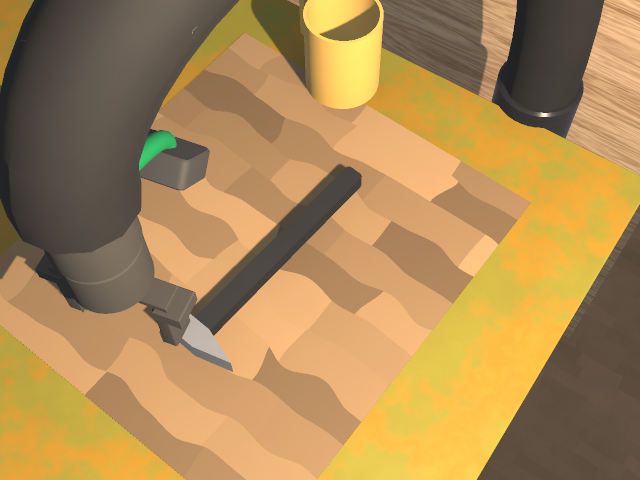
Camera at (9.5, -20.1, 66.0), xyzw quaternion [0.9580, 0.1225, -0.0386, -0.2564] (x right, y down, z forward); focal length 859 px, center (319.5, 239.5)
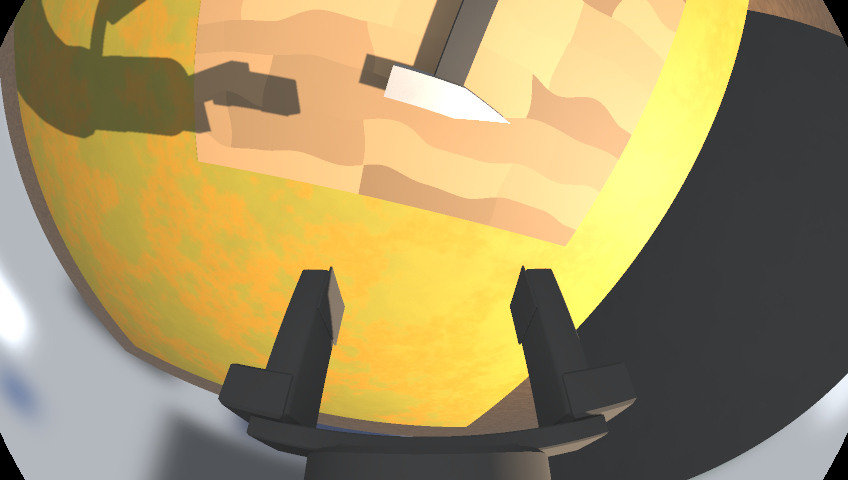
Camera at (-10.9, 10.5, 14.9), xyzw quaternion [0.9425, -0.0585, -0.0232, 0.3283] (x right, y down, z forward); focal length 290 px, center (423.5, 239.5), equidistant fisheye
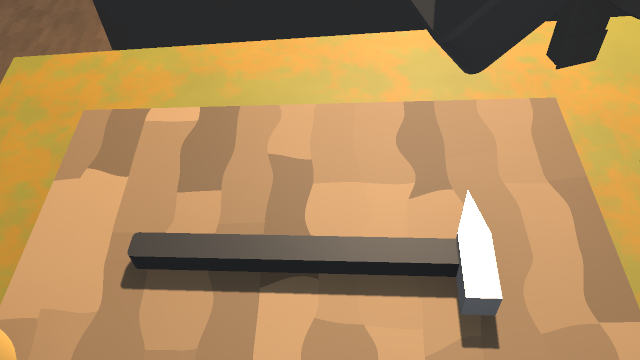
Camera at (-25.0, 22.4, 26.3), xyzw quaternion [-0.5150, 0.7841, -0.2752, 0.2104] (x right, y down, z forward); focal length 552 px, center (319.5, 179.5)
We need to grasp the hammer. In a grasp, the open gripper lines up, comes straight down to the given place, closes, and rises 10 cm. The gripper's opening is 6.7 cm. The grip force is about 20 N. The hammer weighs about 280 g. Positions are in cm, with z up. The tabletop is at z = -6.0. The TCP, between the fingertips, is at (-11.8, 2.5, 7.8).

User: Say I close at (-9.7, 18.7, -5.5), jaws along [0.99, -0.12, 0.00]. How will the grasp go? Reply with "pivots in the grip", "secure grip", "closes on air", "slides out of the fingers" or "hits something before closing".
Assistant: hits something before closing
